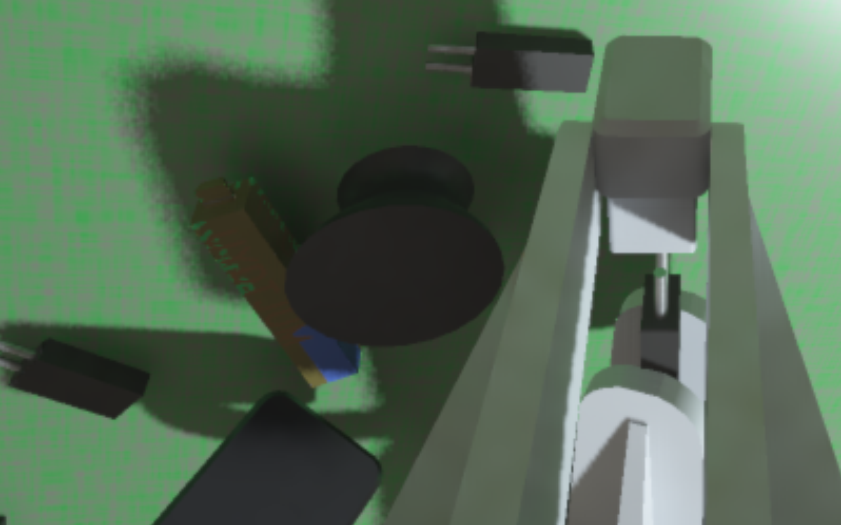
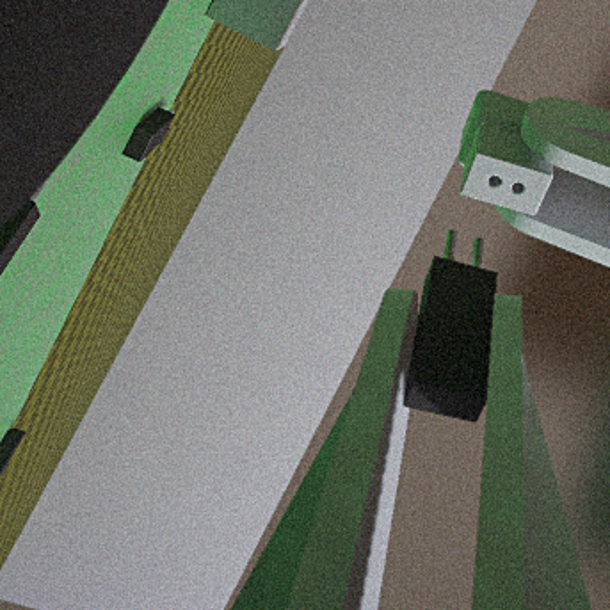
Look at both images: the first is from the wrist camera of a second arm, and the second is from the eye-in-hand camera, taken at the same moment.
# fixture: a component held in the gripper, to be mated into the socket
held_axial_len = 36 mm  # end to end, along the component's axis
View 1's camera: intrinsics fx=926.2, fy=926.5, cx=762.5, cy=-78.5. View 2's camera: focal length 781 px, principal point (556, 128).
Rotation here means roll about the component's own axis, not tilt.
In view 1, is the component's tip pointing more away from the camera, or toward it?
toward
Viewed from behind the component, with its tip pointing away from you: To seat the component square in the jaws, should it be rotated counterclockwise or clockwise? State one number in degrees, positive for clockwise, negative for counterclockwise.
-15
